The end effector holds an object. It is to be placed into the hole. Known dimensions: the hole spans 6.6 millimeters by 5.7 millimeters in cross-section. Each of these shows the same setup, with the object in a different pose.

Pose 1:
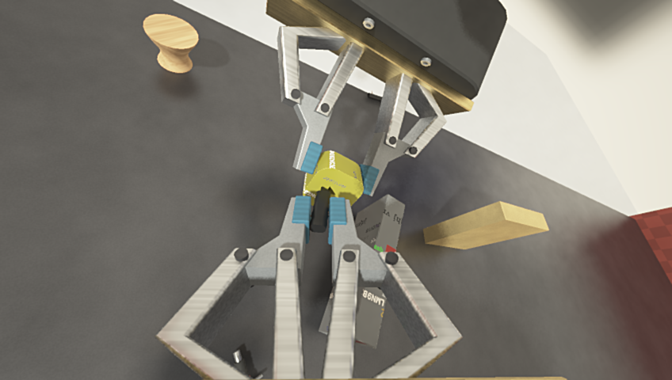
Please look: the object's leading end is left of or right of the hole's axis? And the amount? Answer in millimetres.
3 mm left
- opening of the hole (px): [329, 191]
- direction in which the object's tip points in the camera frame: [0.06, -0.61, 0.79]

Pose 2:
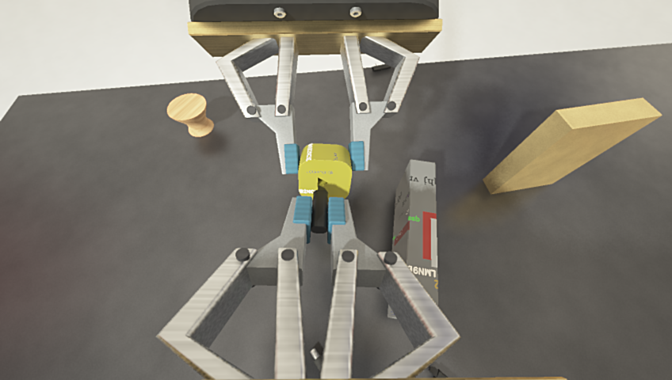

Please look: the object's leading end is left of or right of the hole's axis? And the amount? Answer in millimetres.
0 mm
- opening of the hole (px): [321, 182]
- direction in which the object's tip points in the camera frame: [-0.02, -0.65, 0.76]

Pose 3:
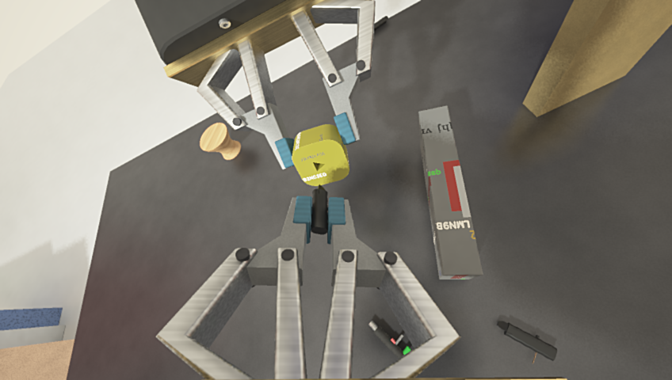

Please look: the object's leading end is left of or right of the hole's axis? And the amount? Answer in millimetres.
1 mm right
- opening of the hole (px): [318, 165]
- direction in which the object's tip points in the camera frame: [-0.04, -0.68, 0.73]

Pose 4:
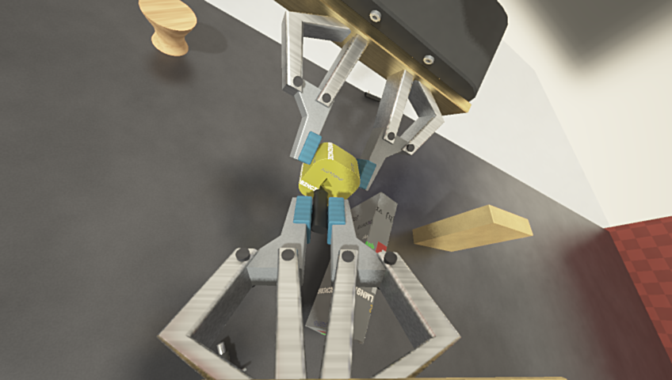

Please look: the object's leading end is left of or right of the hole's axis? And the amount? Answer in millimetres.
3 mm left
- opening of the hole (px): [326, 183]
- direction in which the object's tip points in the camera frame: [-0.02, -0.65, 0.76]

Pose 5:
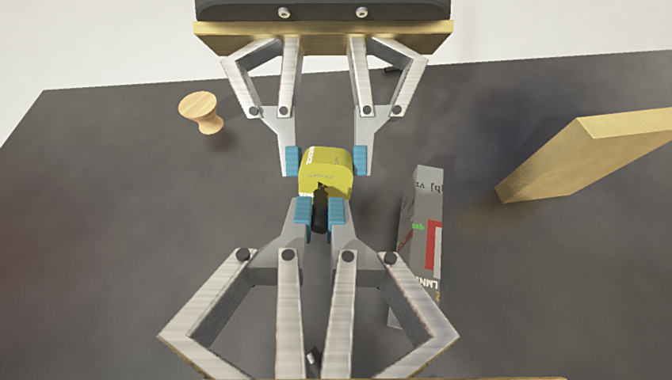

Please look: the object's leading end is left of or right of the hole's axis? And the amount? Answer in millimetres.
0 mm
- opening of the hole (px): [321, 186]
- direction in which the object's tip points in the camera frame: [-0.02, -0.65, 0.76]

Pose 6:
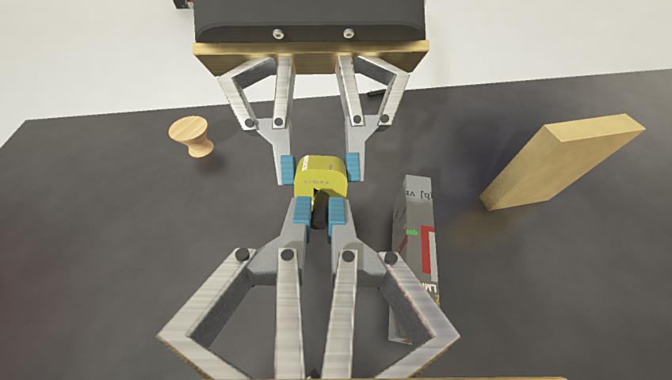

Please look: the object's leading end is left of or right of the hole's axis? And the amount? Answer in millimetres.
3 mm right
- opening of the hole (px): [317, 192]
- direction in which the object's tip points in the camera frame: [0.01, -0.49, 0.87]

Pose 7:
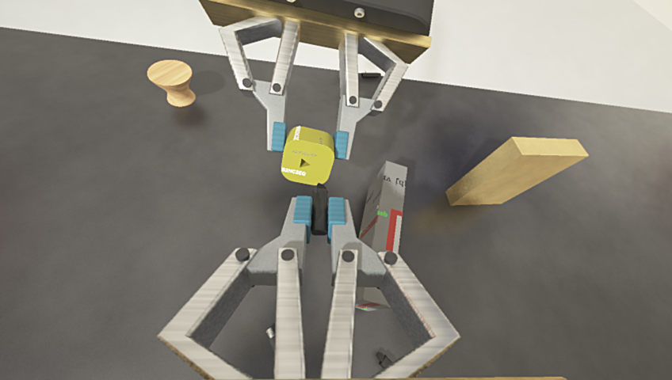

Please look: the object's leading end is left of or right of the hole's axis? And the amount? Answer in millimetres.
10 mm right
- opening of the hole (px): [303, 163]
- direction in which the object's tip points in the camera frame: [-0.03, -0.75, 0.66]

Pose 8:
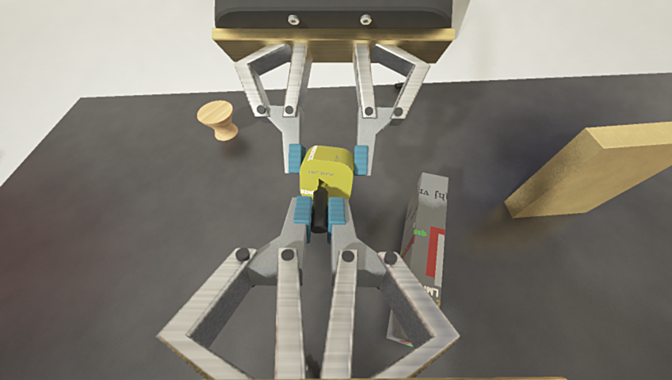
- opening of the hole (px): [322, 183]
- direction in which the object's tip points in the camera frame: [-0.02, -0.65, 0.76]
